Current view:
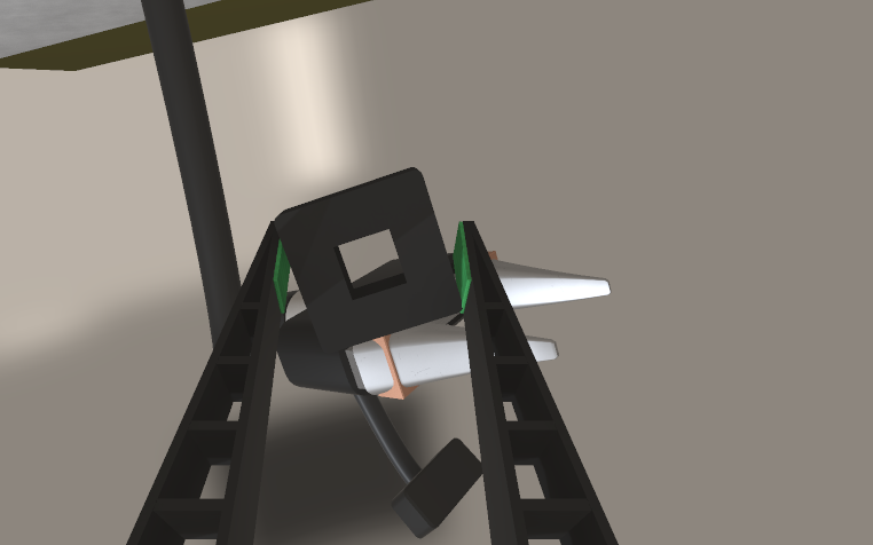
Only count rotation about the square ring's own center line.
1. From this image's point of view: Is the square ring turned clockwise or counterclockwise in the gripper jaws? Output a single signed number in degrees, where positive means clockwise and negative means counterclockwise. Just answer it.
-18.5

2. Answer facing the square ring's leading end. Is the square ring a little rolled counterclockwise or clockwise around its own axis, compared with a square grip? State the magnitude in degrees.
Clockwise, 18.5°
